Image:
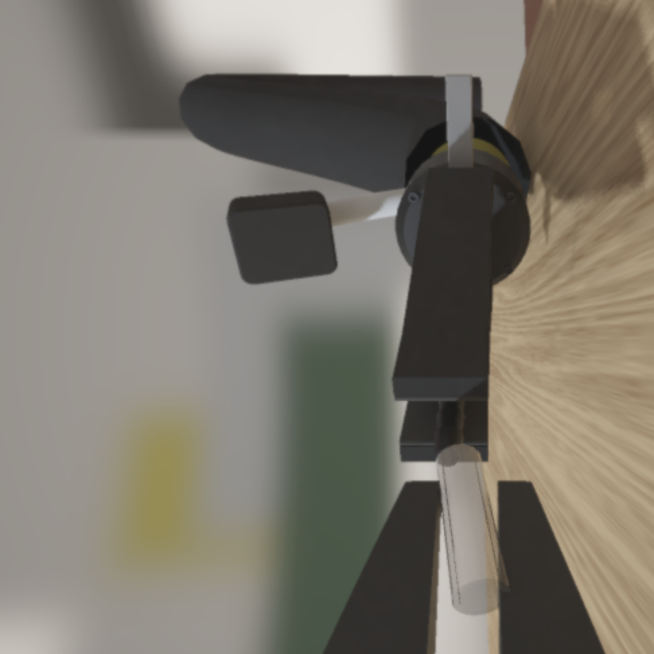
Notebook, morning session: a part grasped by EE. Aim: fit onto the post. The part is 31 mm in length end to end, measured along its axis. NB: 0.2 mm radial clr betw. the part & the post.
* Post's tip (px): [447, 457]
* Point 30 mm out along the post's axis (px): [435, 588]

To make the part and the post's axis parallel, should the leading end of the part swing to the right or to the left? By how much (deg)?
9° right
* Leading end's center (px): [458, 460]
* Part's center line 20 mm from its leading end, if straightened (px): [453, 540]
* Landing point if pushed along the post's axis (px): [458, 457]
